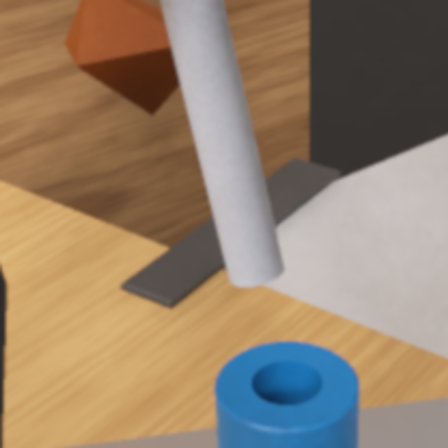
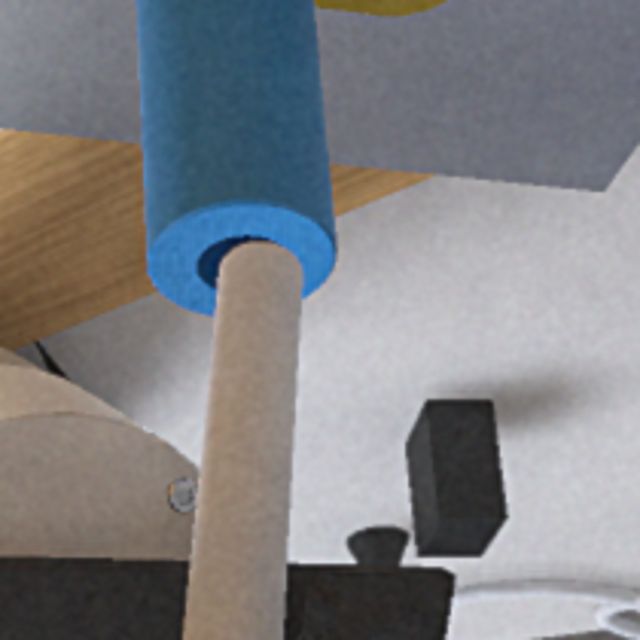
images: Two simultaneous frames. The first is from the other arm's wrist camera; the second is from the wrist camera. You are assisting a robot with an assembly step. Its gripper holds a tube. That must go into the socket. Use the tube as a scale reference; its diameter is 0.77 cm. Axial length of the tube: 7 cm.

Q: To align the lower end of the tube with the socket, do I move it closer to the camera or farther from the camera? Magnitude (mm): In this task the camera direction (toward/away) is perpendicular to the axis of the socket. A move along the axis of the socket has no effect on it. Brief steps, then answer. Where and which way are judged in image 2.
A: Image 2: tip at (261, 275), socket at (242, 265)
Image 1: tip at (257, 274), socket at (287, 382)
Let g be the gap along the axis, d the offset away from image 2's camera, and s the offset to the right in image 2
s ≈ 1.7 mm
In image 2 it looks 1.0 mm out along the axis: 0.81 g + 0.59 d = 1.0
In image 1 it looks 14.8 mm out along the axis: 0.78 g - 0.55 d + 0.28 s = 14.8
Solving: g = 9.9 mm, d = -11.9 mm
=> farther, 11.9 mm

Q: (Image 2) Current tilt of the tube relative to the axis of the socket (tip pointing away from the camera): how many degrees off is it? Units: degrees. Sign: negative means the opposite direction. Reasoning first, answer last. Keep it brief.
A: If it were straight, the tube would be seen about 55° from end-on
It's seen about 42° from end-on
Its back end leans 55 - 42 = 13° closer to the camera, so its tip points farther from the camera
=> 13

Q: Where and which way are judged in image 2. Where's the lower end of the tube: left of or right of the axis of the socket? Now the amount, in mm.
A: right, 1.7 mm

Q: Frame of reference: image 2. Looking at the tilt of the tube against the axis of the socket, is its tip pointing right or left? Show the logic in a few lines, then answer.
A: Tip at (261, 275)
30 mm back along its center line: (241, 535)
If it were straight, that would be at (282, 575)
The difference has a component of 38.6 px left
At about 12.14 px/mm, that's 38.6 / 12.14 = 3.2 mm
Its back end leans asin(3.2 / 30) = 6° that way, so its tip points right
=> right
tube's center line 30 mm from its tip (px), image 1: (206, 63)
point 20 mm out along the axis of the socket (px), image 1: (285, 255)
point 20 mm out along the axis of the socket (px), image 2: (254, 439)
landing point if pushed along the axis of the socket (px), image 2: (254, 185)
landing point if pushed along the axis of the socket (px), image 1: (258, 332)

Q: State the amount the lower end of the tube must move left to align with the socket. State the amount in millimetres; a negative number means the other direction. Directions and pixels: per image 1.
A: -3.7
